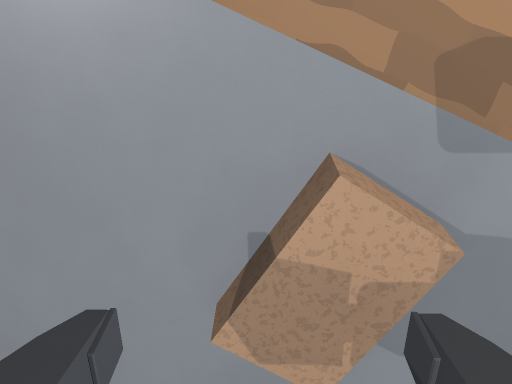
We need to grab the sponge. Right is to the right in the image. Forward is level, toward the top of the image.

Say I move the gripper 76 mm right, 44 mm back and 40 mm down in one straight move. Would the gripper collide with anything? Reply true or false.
false

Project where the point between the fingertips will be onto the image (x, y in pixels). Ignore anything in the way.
(459, 348)

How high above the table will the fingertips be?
38 mm
